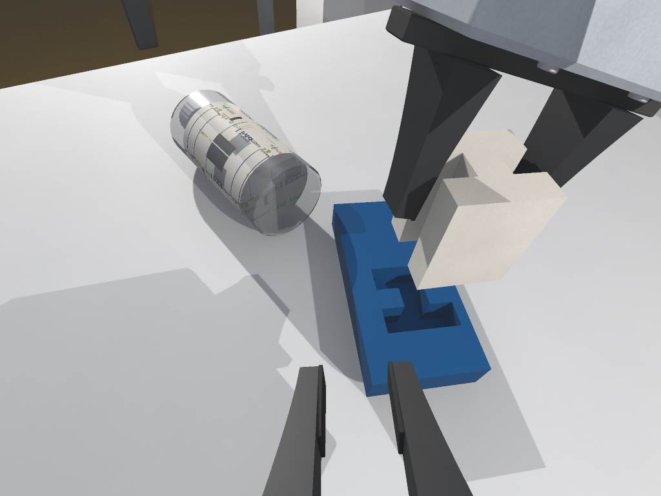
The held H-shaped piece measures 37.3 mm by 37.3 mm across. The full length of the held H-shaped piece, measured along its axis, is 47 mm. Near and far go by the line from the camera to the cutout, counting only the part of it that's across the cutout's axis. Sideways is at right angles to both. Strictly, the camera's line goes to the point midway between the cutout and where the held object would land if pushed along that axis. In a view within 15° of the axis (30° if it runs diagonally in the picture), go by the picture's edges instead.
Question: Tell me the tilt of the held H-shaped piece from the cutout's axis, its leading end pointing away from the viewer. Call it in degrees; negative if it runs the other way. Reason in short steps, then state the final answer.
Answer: If it were straight, the held H-shaped piece would be seen about 44° from end-on
It's seen about 44° from end-on
Its tail end leans 44 - 44 = 0°
Answer: 0

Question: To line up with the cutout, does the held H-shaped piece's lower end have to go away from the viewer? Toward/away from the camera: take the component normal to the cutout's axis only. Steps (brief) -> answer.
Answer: Leading end at (443, 249), cutout at (414, 295)
Gap along the axis ≈ 39.5 mm
Pushed straight in, it lands at (419, 295)
Its miss has a component of 3.0 px away from the viewer
Scale that way ≈ 1.54 px/mm
Offset = 3.0 / 1.54 = 1.9 mm
Answer: no

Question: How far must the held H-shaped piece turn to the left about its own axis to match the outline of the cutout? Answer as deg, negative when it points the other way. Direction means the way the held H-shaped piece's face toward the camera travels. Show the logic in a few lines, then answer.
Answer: Across its leading end, its midline runs from (403, 253) to (481, 245)
Matched to the cutout, that would run from (402, 252) to (482, 246)
So it's rolled about 1° to the right
Answer: +1

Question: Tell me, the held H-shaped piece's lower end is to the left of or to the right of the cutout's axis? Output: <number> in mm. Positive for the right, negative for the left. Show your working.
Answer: Leading end at (443, 249), cutout at (414, 295)
Gap along the axis ≈ 39.5 mm
Pushed straight in, it lands at (419, 295)
Its miss has a component of 4.6 px to the right
Scale that way ≈ 1.95 px/mm
Offset = 4.6 / 1.95 = 2.4 mm
Answer: +2.4

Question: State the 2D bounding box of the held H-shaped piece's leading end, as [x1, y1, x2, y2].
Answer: [391, 216, 500, 288]

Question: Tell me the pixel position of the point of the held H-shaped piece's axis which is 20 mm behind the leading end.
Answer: (459, 218)

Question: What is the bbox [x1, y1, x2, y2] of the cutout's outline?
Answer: [371, 264, 460, 332]

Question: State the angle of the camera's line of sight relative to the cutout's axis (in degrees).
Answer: 35

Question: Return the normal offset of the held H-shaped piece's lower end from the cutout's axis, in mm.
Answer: 3.0
